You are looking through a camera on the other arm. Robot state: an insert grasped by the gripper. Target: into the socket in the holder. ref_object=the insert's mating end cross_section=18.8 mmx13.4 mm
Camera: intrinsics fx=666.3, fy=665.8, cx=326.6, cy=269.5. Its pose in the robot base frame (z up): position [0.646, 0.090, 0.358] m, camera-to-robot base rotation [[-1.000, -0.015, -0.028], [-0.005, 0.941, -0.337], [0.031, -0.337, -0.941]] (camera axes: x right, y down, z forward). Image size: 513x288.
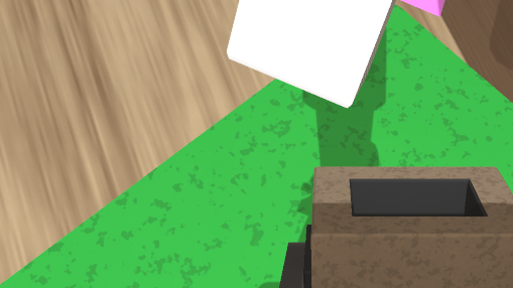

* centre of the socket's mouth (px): (414, 196)
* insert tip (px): (299, 69)
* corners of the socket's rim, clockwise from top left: (351, 179), (467, 179), (485, 215), (354, 215)
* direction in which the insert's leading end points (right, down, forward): [-0.32, 0.74, 0.59]
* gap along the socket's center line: 19.1 mm
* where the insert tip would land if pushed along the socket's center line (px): (301, 189)
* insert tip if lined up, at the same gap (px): (423, 74)
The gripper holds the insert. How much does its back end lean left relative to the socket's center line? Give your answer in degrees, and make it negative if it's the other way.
-19
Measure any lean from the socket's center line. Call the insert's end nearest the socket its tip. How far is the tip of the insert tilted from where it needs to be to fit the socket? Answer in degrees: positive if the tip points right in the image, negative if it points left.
-19°
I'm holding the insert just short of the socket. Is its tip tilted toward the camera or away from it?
Away from the camera.
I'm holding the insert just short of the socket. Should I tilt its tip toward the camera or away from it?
Toward the camera.
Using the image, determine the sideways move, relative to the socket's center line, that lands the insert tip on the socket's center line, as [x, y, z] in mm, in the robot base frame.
[-18.0, 2.0, 2.3]
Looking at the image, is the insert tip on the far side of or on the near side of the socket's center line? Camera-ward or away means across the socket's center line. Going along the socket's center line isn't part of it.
far side
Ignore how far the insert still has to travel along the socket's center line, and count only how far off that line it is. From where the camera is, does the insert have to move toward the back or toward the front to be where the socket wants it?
front
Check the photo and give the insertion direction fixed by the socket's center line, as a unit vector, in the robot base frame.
[-0.03, 0.65, -0.76]
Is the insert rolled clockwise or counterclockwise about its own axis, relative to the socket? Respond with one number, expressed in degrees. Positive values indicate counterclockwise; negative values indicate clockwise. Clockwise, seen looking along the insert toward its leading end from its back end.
-11
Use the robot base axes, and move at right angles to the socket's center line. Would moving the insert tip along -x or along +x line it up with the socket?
-x
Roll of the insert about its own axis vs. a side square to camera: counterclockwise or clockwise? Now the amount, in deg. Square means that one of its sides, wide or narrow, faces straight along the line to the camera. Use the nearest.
clockwise, 8°
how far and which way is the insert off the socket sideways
18.1 mm left
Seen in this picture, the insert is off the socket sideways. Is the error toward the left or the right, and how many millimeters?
Toward the left, 18.1 mm
